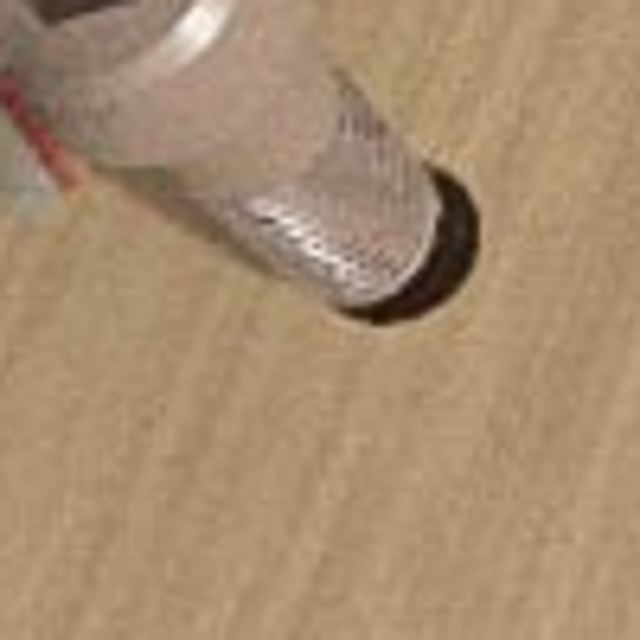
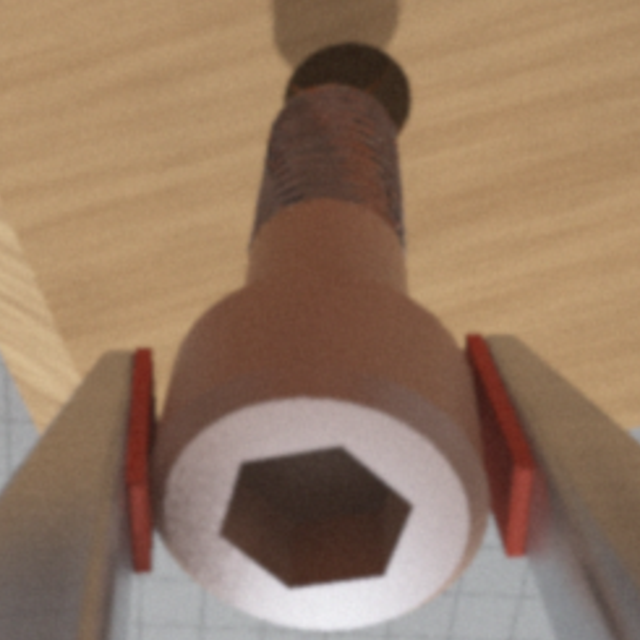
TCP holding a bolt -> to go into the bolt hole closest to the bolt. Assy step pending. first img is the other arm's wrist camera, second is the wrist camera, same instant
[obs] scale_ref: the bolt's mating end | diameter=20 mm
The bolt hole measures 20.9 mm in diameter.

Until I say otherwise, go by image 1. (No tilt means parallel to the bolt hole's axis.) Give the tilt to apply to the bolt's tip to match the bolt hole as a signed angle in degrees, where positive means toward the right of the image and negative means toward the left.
-3°

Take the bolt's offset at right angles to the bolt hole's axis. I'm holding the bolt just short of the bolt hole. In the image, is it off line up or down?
down

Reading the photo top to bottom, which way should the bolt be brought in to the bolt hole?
Toward the top

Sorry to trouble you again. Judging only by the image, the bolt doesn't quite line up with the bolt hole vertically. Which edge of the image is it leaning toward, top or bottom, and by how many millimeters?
Bottom, 3 mm

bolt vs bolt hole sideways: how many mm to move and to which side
1 mm, right

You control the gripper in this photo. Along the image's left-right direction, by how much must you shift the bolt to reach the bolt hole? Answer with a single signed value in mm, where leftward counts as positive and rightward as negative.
-1 mm

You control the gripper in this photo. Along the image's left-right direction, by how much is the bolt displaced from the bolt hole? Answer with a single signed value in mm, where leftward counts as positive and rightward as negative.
+1 mm

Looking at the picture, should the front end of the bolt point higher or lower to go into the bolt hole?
lower

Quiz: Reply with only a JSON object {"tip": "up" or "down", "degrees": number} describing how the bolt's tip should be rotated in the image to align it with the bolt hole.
{"tip": "down", "degrees": 5}
